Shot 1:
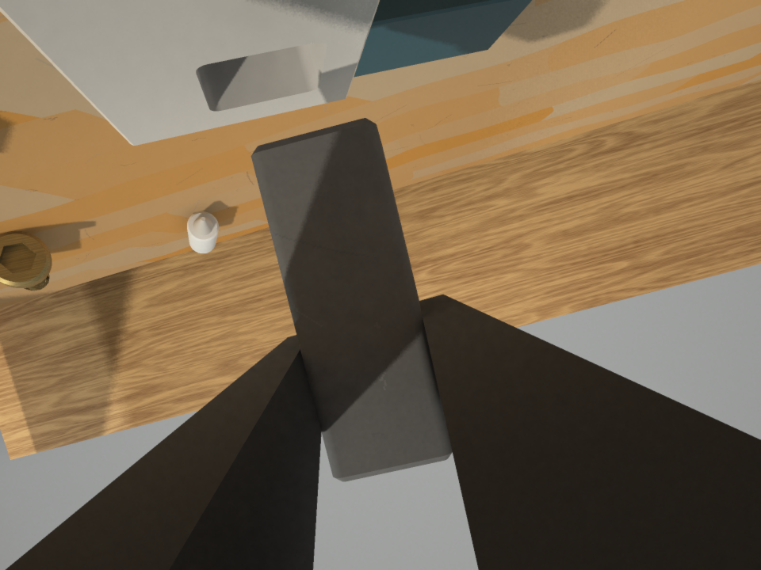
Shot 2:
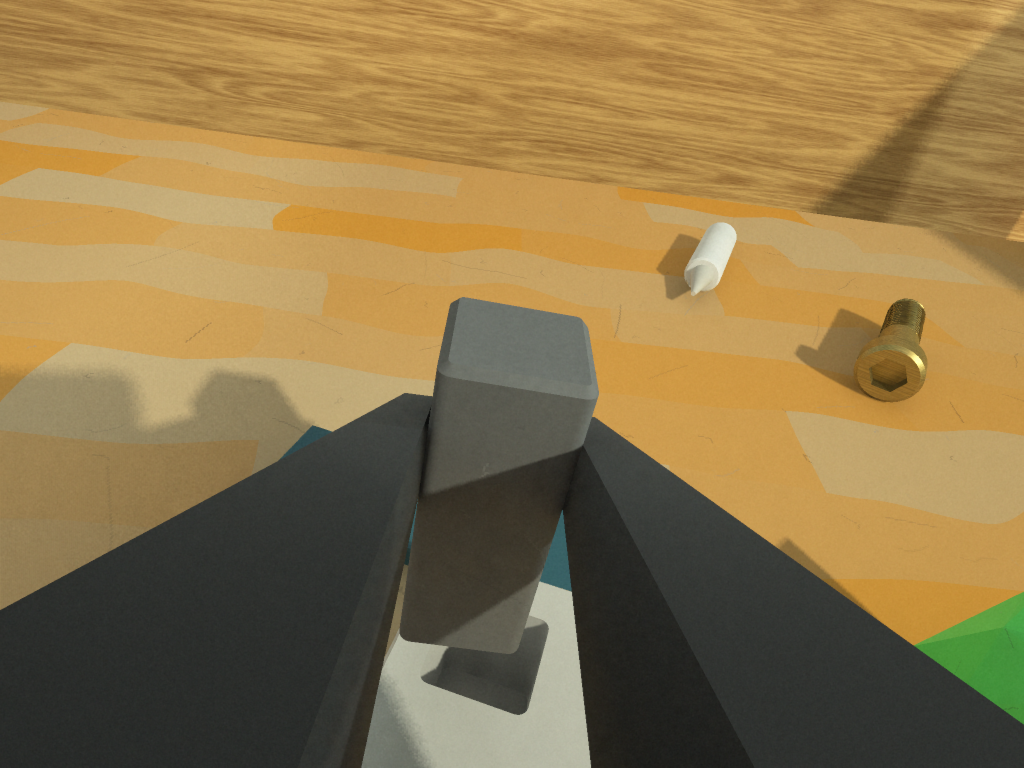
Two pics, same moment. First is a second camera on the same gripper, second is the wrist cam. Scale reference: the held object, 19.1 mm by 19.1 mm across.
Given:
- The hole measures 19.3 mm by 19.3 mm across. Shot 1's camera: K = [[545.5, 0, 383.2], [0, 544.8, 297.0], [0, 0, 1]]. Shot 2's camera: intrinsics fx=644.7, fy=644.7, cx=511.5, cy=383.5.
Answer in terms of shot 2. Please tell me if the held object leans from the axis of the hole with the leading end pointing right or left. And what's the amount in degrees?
Left, 2.2 degrees
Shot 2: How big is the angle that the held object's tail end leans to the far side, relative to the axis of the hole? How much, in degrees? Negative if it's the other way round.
0.8
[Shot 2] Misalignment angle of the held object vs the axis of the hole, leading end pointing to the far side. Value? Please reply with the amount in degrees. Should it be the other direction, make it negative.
-0.8
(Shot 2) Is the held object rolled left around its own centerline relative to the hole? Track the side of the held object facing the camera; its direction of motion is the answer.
No
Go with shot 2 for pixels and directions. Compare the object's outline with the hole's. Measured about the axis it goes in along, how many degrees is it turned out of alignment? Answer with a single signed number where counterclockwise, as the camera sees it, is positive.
+14.5 degrees
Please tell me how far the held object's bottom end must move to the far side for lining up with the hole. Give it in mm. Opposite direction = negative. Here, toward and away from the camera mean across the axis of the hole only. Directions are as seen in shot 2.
-0.1
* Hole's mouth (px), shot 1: [264, 79]
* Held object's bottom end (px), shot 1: [320, 143]
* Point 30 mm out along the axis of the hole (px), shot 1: [317, 261]
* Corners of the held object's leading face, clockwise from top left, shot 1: [255, 146], [366, 117], [374, 140], [282, 164]
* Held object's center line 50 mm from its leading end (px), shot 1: [393, 439]
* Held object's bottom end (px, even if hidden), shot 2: [462, 601]
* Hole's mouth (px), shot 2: [487, 649]
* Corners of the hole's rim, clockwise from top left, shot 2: [454, 590], [550, 622], [525, 718], [416, 679]
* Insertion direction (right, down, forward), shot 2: [-0.14, 0.81, 0.56]
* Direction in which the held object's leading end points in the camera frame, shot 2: [-0.18, 0.81, 0.55]
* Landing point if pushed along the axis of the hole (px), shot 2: [455, 642]
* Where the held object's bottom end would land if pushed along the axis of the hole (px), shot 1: [299, 70]
